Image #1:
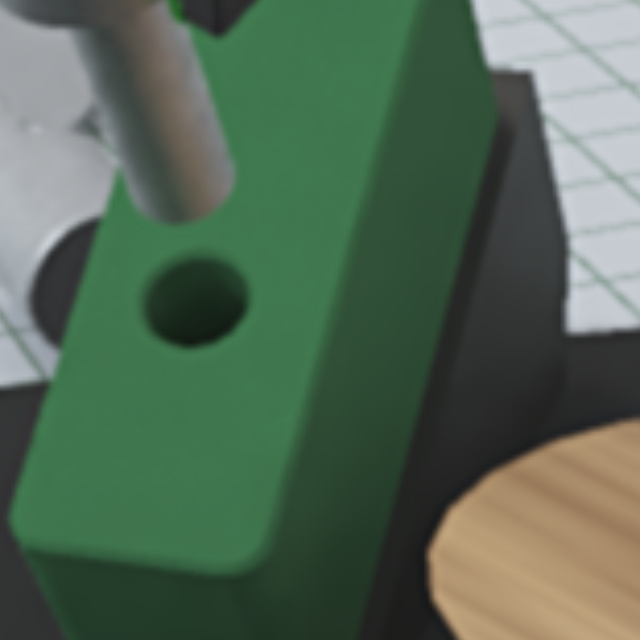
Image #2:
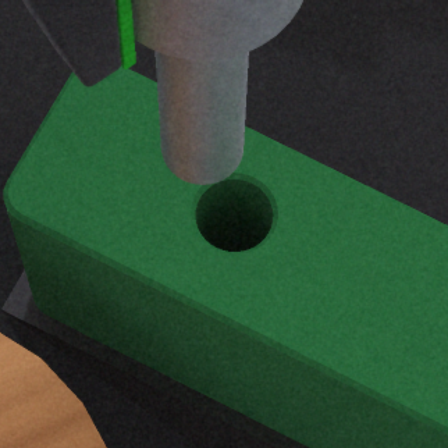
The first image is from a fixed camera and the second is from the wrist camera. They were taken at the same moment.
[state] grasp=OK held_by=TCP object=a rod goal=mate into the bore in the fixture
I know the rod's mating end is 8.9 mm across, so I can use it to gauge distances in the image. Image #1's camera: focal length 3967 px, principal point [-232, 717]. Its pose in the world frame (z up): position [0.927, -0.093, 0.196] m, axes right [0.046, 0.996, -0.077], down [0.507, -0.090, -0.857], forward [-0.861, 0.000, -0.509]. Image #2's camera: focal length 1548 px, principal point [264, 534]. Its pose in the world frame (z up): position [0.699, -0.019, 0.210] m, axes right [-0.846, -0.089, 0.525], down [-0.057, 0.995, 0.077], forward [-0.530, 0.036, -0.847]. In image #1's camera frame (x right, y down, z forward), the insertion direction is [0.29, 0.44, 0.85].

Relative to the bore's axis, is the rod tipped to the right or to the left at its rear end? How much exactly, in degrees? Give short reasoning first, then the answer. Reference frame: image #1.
Leading end at [184, 187]
20 mm back along its center line: [135, 50]
If it were straight, that would be at [135, 50]
The difference has a component of 0.0 px to the right
At about 12.62 px/mm, that's 0.0 / 12.62 = 0.0 mm
Its rear end leans asin(0.0 / 20) = 0° that way
So: 0°
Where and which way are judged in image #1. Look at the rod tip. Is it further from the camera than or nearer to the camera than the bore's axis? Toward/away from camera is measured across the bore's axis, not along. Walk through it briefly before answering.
Image #1: leading end at [184, 187], bore at [196, 299]
Image #2: leading end at [202, 150], bore at [234, 213]
Let g be the gap along the axis, d the offset away from image #1's camera, and s the offset to the right in image #1
s ≈ 2.4 mm
In image #1 it looks 9.2 mm out along the axis: 0.56 g + 0.83 d = 9.2
In image #2 it looks -3.8 mm across the axis (right is positive): 0.99 d + 0.11 s = -3.8
Solving: g = 22.5 mm, d = -4.1 mm
So: Nearer
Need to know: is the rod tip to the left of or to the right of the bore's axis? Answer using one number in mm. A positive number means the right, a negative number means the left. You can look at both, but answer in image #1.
2.4
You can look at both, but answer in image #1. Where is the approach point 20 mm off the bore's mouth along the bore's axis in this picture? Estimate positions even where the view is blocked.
[150, 176]
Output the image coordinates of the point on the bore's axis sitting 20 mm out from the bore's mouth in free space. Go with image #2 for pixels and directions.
[237, 138]
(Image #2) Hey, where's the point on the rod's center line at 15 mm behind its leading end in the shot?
[202, 82]
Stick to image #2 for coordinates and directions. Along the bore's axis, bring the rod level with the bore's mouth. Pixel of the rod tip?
[202, 233]
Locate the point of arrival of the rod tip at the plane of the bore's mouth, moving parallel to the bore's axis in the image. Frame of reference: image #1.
[234, 325]
